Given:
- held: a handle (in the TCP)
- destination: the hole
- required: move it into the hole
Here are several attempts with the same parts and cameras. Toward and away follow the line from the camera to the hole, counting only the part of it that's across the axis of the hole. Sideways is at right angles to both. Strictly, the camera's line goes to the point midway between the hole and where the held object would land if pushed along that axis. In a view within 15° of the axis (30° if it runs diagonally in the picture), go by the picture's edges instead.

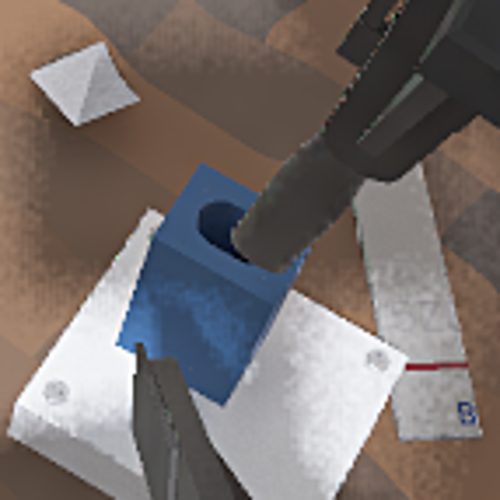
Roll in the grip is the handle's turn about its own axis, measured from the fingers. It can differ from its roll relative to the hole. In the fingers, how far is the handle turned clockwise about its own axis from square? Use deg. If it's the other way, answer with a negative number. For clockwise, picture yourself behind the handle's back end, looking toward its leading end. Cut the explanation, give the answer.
0
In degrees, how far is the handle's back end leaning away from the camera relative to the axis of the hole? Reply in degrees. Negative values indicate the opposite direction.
-15
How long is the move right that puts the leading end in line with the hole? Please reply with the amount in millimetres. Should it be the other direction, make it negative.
-4.5
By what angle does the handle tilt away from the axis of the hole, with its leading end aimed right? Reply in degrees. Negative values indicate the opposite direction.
-6
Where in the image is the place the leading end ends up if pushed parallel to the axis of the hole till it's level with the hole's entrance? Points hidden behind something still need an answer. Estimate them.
(245,279)
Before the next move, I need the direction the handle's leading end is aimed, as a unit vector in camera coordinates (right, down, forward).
[0.01, 0.26, 0.97]

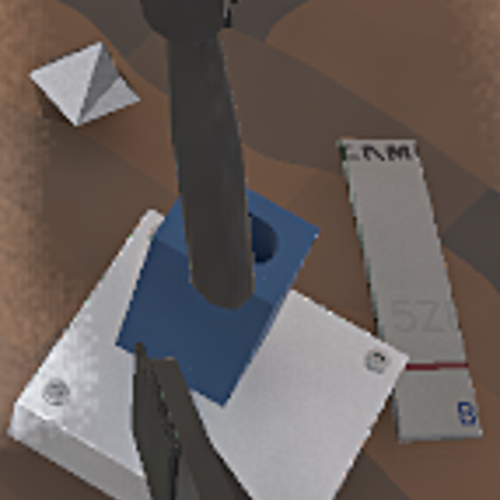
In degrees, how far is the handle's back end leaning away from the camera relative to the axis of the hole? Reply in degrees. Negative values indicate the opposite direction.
5
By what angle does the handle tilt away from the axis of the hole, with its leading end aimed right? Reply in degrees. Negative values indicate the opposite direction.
20
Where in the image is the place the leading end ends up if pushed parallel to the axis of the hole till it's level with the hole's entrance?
(221,308)
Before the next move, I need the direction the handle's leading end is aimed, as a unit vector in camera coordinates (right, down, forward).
[0.25, 0.67, 0.70]

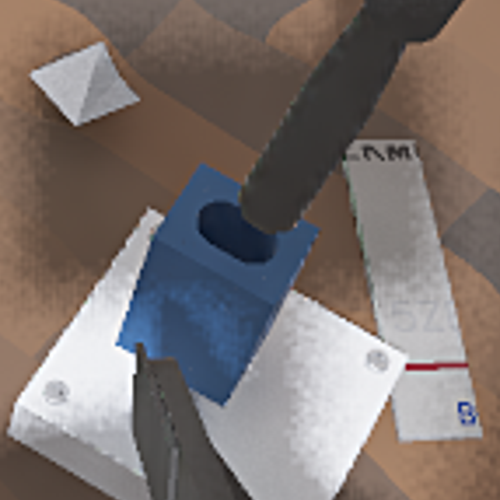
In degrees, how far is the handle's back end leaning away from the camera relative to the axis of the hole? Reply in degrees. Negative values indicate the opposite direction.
0
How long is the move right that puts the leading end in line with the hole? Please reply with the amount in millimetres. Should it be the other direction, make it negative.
-2.7
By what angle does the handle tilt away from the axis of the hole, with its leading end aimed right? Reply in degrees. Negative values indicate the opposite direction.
-6
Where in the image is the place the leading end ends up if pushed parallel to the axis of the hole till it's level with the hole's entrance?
(250,240)
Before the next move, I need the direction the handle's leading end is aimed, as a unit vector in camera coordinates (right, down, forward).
[-0.11, 0.47, 0.88]

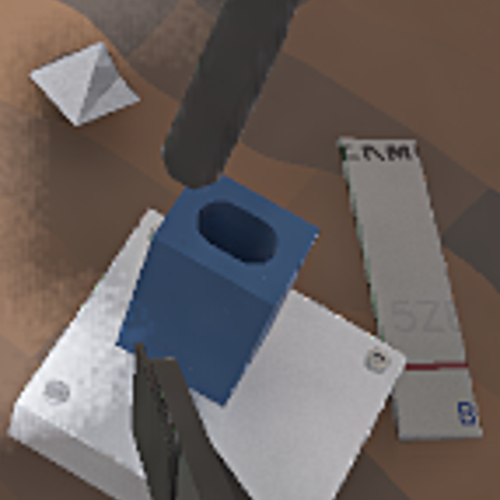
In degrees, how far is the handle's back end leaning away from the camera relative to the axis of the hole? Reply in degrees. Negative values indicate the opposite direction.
7
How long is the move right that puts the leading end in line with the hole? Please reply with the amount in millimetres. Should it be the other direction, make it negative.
12.3
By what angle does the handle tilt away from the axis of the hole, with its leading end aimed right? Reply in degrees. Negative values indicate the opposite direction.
-4
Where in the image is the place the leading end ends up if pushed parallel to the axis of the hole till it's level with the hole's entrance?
(176,198)
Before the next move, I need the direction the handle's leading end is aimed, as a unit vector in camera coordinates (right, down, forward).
[-0.12, 0.58, 0.81]

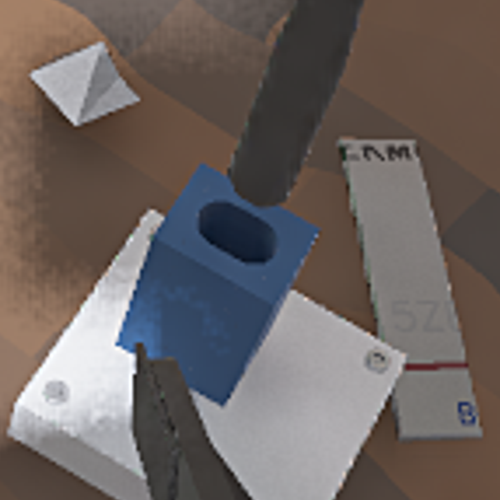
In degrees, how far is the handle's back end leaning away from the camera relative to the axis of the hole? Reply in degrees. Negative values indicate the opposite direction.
0
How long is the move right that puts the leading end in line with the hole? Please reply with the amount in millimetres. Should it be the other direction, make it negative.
0.0
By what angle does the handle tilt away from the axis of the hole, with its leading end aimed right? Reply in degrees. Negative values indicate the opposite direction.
0
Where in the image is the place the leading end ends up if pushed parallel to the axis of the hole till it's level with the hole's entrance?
(237,232)
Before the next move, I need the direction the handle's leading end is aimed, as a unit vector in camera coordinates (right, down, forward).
[-0.02, 0.51, 0.86]
